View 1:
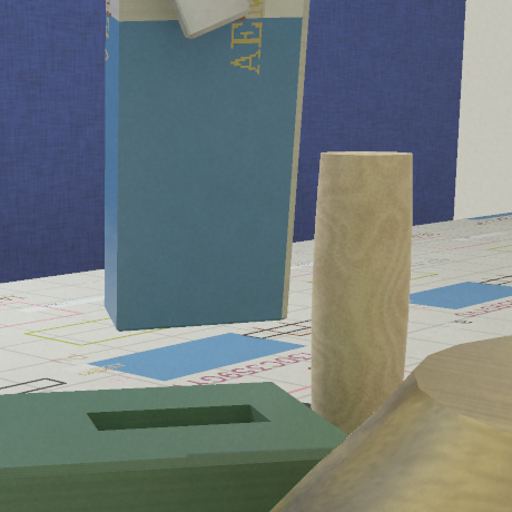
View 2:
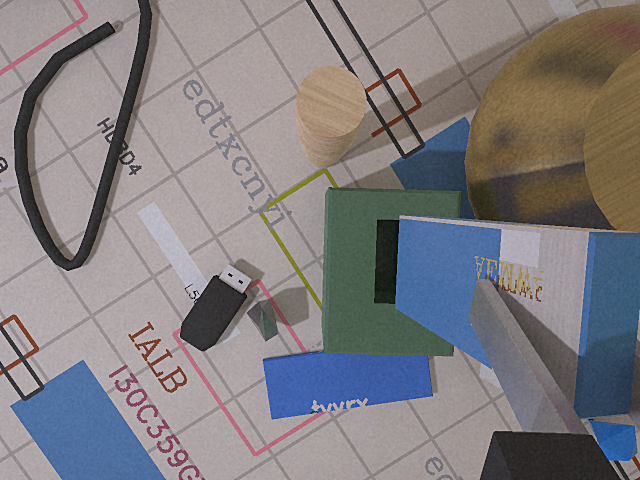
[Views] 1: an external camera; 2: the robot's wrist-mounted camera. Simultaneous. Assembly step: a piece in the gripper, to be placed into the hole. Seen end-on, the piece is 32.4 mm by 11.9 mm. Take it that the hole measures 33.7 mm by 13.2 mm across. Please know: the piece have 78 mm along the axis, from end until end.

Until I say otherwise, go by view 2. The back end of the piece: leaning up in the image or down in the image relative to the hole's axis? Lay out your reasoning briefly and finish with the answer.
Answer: Tip at (412, 261)
50 mm back along its center line: (504, 292)
If it were straight, that would be at (463, 285)
The difference has a component of 8.2 px down in the image
At about 4.26 px/mm, that's 8.2 / 4.26 = 1.9 mm
Its back end leans asin(1.9 / 50) = 2° that way, so its tip points up in the image
Answer: Down

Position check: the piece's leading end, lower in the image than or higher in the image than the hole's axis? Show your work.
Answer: Tip at (412, 261), hole at (391, 261)
Gap along the axis ≈ 20.6 mm
Pushed straight in, it lands at (400, 256)
Its miss has a component of 5.6 px up in the image
Scale that way ≈ 2.49 px/mm
Offset = 5.6 / 2.49 = 2.2 mm
Answer: Higher

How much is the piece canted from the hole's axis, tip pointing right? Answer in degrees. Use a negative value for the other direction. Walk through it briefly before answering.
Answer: Tip at (412, 261)
50 mm back along its center line: (504, 292)
If it were straight, that would be at (463, 285)
The difference has a component of 43.3 px right
At about 4.25 px/mm, that's 43.3 / 4.25 = 10.2 mm
Its back end leans asin(10.2 / 50) = 12° that way, so its tip points left
Answer: -12

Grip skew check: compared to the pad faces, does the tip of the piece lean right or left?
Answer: Left

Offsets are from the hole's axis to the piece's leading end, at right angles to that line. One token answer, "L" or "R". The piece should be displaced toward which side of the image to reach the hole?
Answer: L

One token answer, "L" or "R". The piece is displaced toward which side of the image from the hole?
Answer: R

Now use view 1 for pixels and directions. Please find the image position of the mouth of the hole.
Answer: (177, 417)

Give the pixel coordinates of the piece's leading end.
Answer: (194, 315)

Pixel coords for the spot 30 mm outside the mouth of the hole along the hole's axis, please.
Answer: (178, 264)

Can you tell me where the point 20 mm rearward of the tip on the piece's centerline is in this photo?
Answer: (198, 213)

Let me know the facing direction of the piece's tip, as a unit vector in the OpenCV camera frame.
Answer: [0.00, 0.92, 0.39]

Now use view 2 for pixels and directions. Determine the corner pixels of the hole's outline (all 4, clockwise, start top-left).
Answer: (376, 219), (409, 220), (406, 304), (374, 303)

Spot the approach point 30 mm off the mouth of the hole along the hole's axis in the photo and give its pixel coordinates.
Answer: (409, 271)

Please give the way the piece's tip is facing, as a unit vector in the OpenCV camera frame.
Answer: [-0.22, -0.09, 0.97]

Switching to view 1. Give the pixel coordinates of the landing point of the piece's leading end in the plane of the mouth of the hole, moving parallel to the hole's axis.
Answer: (193, 420)

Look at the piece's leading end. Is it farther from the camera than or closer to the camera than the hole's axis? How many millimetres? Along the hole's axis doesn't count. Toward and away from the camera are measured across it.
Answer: 2.5 mm closer
